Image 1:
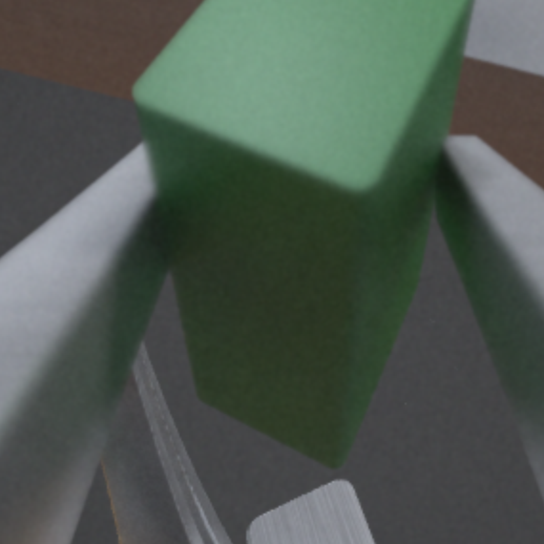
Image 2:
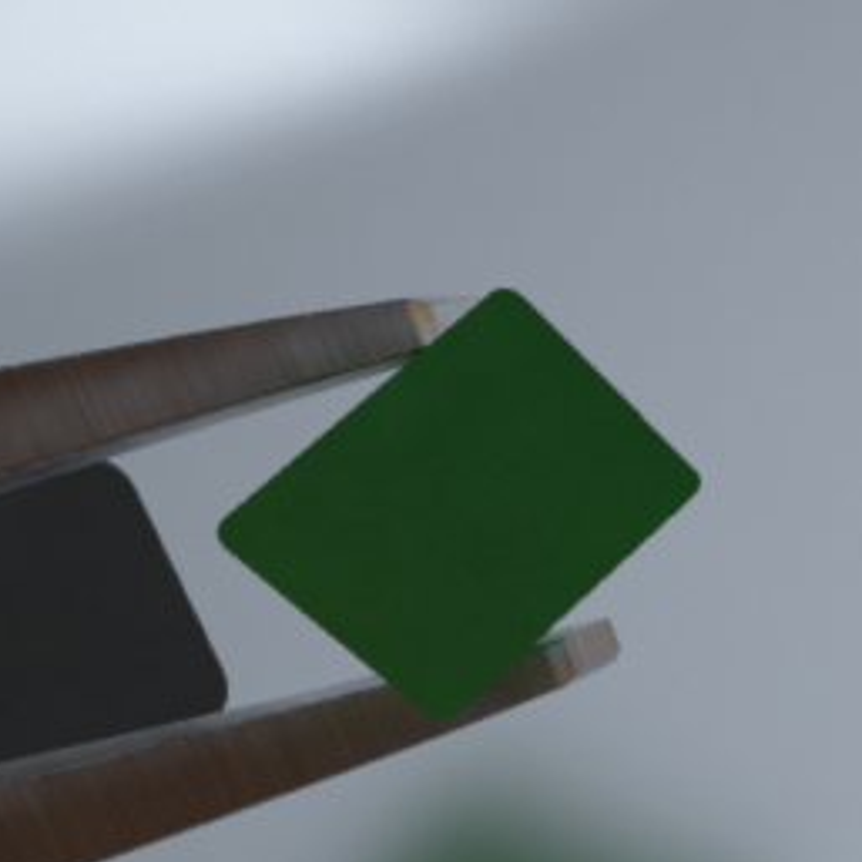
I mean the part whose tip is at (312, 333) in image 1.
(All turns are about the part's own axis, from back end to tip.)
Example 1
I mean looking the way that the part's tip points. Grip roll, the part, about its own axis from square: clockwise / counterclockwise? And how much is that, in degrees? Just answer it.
25.9° clockwise
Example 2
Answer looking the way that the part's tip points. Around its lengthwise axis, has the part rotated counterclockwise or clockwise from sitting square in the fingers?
clockwise
